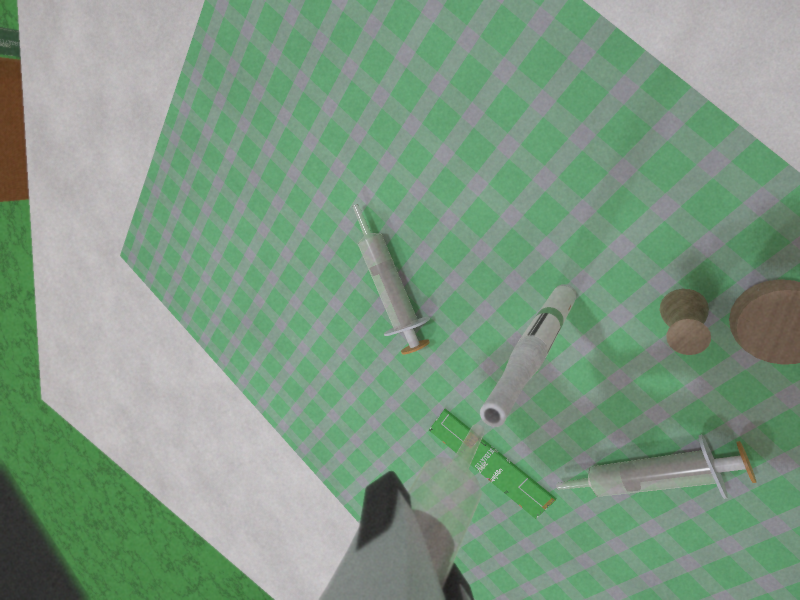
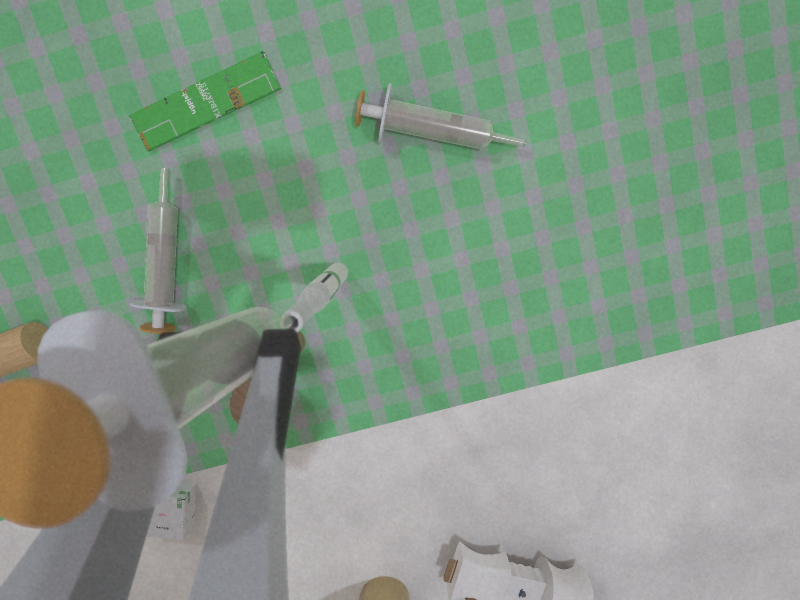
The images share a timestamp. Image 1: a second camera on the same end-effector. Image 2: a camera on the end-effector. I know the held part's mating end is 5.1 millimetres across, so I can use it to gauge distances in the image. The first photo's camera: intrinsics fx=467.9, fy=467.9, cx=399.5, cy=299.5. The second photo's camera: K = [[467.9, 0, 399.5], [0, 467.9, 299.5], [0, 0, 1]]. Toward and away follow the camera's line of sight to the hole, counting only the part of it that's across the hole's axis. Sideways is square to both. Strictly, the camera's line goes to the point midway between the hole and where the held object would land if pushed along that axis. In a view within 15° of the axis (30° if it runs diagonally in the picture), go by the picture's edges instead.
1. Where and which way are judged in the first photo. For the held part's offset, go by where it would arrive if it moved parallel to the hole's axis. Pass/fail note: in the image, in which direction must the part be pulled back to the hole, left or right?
Right

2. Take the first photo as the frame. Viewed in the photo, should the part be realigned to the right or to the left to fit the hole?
Right

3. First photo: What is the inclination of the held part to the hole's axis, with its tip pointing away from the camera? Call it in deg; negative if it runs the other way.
-6

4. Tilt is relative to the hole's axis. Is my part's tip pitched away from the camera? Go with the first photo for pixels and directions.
No.

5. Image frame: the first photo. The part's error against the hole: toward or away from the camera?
Away

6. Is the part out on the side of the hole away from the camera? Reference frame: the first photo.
Yes

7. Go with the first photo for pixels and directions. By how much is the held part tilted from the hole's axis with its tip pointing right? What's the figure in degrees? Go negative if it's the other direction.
-3

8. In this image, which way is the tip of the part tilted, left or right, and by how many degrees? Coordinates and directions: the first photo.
Left, 3 degrees

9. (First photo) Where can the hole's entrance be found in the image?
(492, 415)

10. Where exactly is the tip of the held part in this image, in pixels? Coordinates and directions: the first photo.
(478, 429)

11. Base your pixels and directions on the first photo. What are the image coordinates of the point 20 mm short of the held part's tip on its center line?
(455, 474)

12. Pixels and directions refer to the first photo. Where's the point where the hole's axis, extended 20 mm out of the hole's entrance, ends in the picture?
(471, 450)

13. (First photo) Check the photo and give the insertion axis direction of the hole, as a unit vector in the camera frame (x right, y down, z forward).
[0.46, -0.28, 0.84]

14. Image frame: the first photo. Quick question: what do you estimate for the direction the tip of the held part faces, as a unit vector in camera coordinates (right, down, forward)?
[0.45, -0.39, 0.80]

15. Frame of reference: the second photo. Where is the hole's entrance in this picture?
(291, 323)

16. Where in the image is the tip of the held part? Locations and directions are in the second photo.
(286, 321)

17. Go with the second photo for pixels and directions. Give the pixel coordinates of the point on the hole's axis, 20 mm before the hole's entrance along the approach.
(277, 337)

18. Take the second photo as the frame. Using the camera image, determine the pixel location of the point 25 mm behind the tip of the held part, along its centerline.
(258, 336)

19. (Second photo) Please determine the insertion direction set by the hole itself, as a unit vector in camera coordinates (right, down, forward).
[-0.01, -0.19, 0.98]

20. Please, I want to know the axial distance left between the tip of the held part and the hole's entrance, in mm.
8

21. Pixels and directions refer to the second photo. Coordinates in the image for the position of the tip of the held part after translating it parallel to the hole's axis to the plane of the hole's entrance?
(291, 316)

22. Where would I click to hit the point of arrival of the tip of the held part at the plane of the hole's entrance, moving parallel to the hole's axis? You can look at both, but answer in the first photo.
(485, 417)
